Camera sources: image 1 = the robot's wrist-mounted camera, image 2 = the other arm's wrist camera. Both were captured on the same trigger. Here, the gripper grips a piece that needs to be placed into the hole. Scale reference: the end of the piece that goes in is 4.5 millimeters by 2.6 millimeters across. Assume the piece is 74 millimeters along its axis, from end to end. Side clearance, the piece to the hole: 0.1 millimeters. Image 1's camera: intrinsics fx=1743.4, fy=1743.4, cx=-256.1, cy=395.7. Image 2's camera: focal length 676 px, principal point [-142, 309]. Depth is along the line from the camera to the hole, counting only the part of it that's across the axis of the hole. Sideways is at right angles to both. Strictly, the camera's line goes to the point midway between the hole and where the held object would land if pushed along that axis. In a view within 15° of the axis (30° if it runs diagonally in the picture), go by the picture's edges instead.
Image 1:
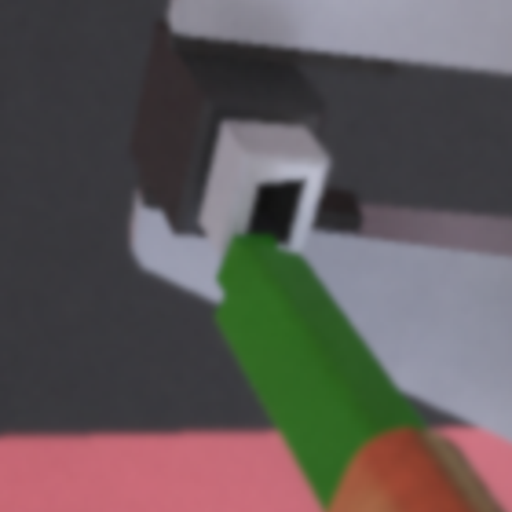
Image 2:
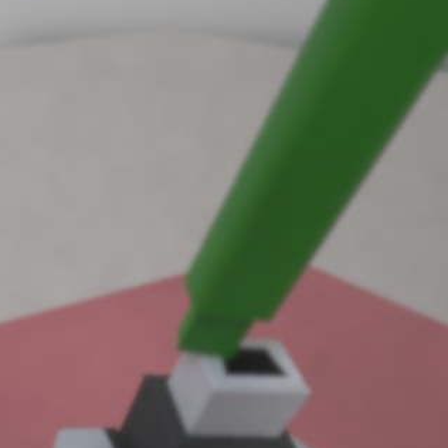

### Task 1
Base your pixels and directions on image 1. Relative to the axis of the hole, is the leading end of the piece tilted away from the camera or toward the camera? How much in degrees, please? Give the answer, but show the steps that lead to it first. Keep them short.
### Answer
If it were straight, the piece would be seen about 30° from end-on
It's seen about 27° from end-on
Its back end leans 30 - 27 = 3° toward the camera, so its leading end points away from the camera
Final answer: Away, 3 degrees

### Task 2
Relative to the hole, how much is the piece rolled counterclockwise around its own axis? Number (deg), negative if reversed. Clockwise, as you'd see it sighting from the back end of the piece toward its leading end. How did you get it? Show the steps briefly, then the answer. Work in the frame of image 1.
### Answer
Across its leading end, its midline runs from [229, 287] to [252, 231]
Matched to the hole, that would run from [234, 288] to [247, 230]
So it's rolled about 9° clockwise
Final answer: -9

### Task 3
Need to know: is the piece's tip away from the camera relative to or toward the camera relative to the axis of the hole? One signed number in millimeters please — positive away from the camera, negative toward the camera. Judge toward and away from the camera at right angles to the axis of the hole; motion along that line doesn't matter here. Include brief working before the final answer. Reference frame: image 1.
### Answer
Image 1: leading end at [241, 259], hole at [274, 211]
Image 2: leading end at [200, 344], hole at [249, 361]
Let g be the gap along the axis, d the offset away from image 1's camera, and s the offset to the right in image 1
s ≈ -3.5 mm
In image 1 it looks 1.6 mm out along the axis: 0.49 g + 0.87 d + 0.03 s = 1.6
In image 2 it looks -0.5 mm out along the axis: 0.77 g - 0.63 d - 0.12 s = -0.5
Solving: g = 0.3 mm, d = 1.8 mm
Final answer: 1.8
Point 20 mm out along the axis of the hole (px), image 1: [365, 353]
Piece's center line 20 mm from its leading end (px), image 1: [324, 390]
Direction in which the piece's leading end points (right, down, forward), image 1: [0.01, -0.46, 0.89]
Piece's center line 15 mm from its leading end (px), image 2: [287, 194]
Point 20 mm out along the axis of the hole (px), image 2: [379, 147]
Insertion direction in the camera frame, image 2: [-0.01, 0.72, 0.69]
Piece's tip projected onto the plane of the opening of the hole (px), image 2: [198, 346]
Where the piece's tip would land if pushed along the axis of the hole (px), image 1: [240, 257]

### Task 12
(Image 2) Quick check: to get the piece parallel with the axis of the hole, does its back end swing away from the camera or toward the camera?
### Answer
Toward

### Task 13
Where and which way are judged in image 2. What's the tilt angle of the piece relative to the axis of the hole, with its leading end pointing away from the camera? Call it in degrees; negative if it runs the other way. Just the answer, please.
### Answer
-3
